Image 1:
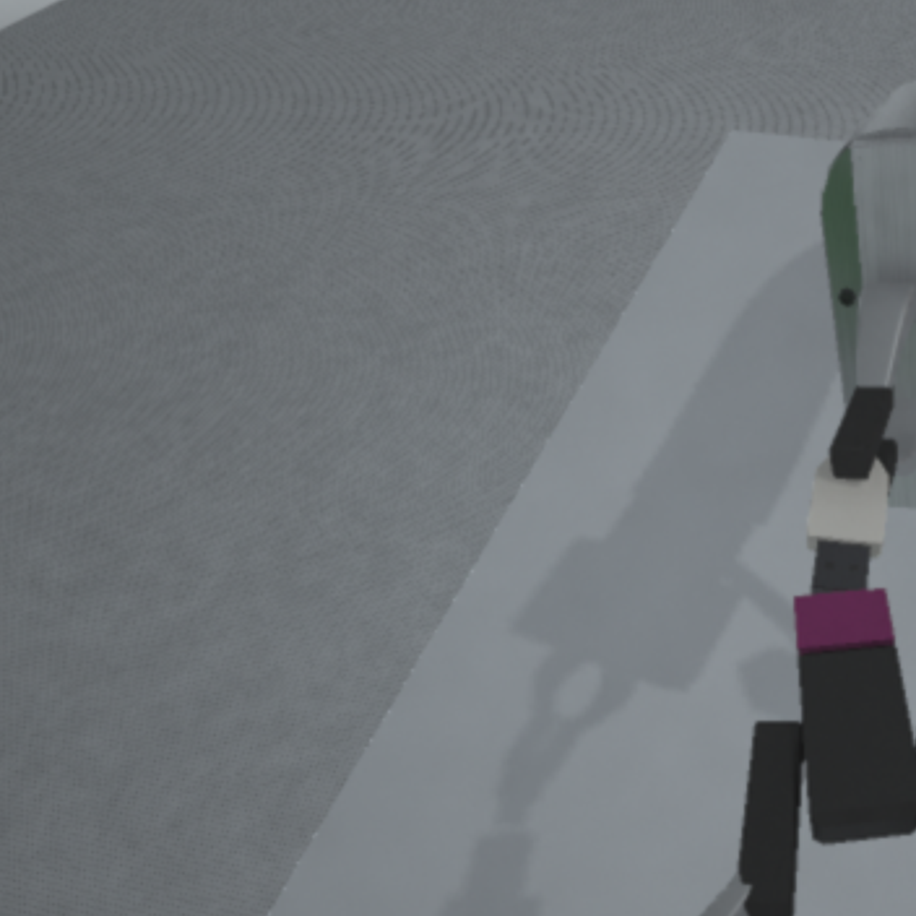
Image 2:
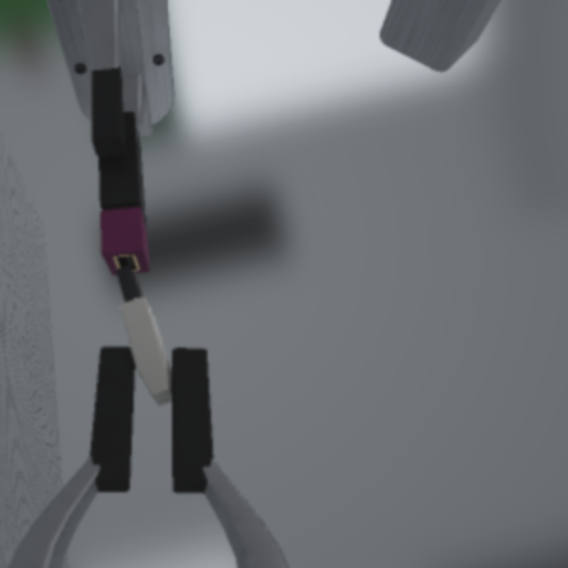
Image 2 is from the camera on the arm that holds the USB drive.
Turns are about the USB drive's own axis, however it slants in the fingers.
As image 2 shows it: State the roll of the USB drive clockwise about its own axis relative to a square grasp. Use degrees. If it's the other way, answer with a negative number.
-11

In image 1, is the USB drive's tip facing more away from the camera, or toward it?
toward

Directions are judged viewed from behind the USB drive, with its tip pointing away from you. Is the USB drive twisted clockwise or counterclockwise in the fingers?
counterclockwise

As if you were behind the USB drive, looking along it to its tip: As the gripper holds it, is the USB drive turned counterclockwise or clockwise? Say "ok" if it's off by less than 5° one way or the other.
counterclockwise

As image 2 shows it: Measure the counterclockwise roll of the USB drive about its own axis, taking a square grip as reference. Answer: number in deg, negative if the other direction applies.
+11
